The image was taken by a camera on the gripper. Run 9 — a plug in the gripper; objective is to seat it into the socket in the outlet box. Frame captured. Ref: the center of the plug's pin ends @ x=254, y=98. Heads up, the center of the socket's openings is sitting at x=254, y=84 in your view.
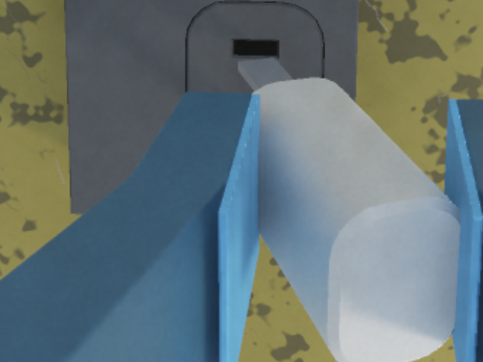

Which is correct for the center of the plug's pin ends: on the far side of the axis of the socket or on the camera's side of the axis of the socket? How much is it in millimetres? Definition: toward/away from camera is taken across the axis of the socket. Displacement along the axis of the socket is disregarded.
1.2 mm to the far side
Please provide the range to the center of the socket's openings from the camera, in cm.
18.8 cm
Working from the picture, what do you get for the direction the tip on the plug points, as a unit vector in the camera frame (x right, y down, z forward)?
[-0.37, -0.26, 0.89]
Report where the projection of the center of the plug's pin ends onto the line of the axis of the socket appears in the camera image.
x=252, y=91
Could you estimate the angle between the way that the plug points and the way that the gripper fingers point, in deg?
23
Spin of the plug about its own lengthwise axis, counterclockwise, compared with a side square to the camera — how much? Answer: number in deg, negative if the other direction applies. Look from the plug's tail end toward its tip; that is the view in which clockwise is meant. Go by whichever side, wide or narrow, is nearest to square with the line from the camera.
-34
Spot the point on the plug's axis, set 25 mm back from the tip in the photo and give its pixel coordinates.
x=304, y=162
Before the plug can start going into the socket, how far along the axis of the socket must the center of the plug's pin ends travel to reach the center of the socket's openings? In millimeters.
3.3 mm
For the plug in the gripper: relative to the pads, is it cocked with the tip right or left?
Left
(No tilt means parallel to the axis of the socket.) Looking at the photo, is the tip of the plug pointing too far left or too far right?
It's pointing too far left.
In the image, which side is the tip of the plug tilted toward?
Left
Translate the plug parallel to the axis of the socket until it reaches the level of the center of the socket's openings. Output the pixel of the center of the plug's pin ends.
x=256, y=91
